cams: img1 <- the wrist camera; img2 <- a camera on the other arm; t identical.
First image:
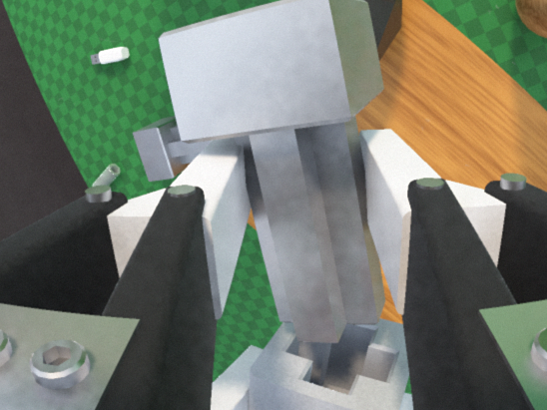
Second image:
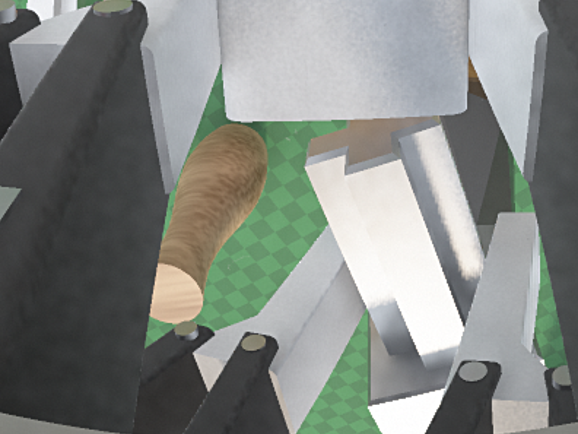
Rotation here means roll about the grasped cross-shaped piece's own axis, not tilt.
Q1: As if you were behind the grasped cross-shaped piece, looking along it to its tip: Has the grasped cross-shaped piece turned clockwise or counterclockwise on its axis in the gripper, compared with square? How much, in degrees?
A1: clockwise, 20°
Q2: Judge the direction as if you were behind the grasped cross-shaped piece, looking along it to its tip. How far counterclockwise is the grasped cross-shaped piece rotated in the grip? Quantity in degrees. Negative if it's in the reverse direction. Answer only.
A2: -20
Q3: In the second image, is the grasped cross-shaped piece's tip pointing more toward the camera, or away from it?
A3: toward
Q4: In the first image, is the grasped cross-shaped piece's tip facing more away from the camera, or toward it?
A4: away
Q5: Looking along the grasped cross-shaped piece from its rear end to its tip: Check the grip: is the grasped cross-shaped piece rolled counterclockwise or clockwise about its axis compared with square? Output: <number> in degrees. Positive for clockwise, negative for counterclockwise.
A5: 20
